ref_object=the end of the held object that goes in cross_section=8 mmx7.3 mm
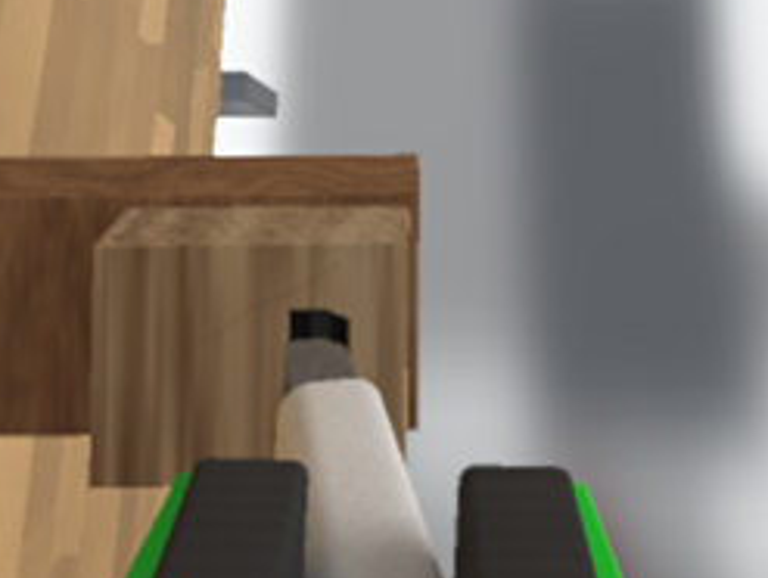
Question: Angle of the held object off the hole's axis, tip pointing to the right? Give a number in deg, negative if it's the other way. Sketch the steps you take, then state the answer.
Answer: Tip at [314, 373]
30 mm back along its center line: [357, 561]
If it were straight, that would be at [273, 571]
The difference has a component of 80.8 px to the right
At about 11.95 px/mm, that's 80.8 / 11.95 = 6.8 mm
Its tail end leans asin(6.8 / 30) = 13° that way, so its tip points to the left
Answer: -13
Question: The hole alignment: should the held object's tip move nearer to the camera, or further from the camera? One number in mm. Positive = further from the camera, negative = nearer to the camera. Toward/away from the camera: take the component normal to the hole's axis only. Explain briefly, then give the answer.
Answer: Tip at [314, 373], hole at [319, 342]
Gap along the axis ≈ 6.9 mm
Pushed straight in, it lands at [320, 342]
Its miss has a component of 0.5 px nearer to the camera
Scale that way ≈ 8.21 px/mm
Offset = 0.5 / 8.21 = 0.1 mm
Answer: 0.1
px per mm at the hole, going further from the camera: 8.2
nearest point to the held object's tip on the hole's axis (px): [313, 373]
